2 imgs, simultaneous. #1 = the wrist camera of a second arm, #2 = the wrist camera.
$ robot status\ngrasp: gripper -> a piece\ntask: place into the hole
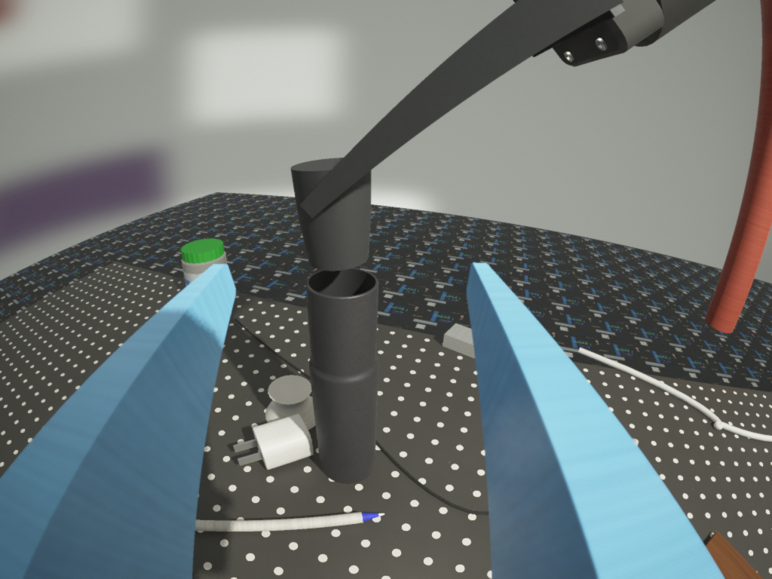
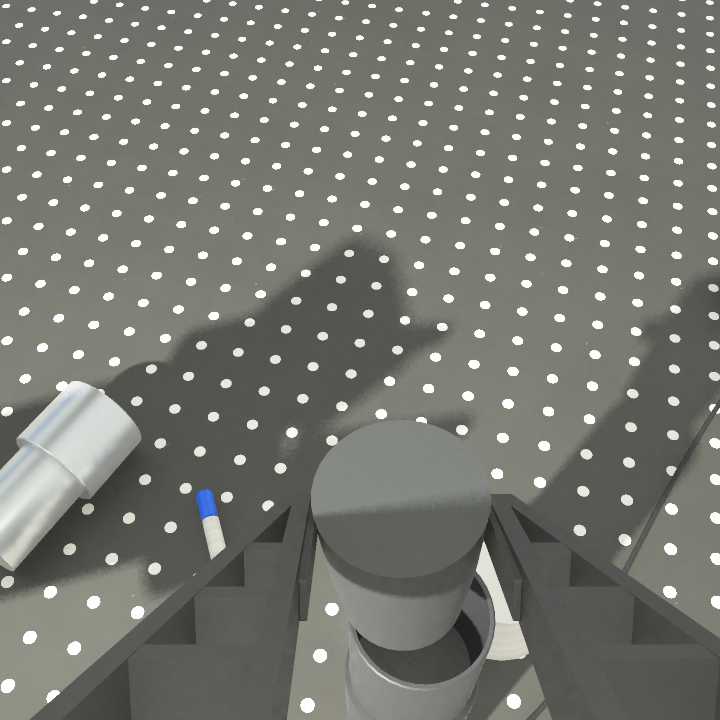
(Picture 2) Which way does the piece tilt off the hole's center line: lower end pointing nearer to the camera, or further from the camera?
nearer
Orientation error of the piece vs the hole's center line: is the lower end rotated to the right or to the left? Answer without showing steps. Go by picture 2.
right
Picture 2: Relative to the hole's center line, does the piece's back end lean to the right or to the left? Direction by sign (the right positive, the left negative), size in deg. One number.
-3
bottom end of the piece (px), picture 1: (338, 257)
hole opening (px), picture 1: (342, 281)
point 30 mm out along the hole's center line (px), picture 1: (341, 220)
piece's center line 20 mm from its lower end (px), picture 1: (334, 215)
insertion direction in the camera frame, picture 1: [-0.04, 0.90, 0.44]
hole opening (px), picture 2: (421, 613)
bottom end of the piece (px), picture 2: (402, 590)
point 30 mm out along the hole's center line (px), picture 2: (430, 565)
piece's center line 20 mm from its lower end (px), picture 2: (401, 550)
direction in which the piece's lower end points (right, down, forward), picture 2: [0.05, 0.63, 0.77]
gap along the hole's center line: 13.9 mm
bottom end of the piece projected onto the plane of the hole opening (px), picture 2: (399, 611)
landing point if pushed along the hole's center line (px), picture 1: (338, 285)
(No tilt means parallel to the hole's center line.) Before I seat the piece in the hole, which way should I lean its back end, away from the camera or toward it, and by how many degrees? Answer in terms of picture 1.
Away from the camera, by 2 degrees.
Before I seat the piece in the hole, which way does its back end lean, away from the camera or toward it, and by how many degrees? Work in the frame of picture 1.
Toward the camera, by 2 degrees.
